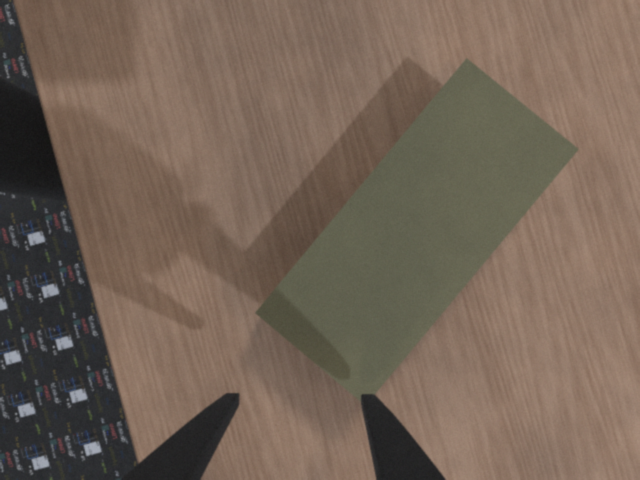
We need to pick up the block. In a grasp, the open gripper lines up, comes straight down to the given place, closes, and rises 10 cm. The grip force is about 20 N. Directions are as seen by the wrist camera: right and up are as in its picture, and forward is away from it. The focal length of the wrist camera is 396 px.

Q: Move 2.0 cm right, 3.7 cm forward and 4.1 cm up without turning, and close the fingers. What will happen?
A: A finger hits the block on the way in.

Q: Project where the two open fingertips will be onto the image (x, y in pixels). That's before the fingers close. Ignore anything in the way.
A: [296, 280] and [394, 281]

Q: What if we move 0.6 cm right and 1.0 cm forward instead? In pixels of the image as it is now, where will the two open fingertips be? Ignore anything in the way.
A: [259, 388] and [373, 389]

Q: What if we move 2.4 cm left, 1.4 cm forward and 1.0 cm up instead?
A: [188, 360] and [298, 360]

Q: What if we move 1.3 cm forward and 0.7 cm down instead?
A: [245, 403] and [357, 404]

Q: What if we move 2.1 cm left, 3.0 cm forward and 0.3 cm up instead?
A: [207, 365] and [308, 366]
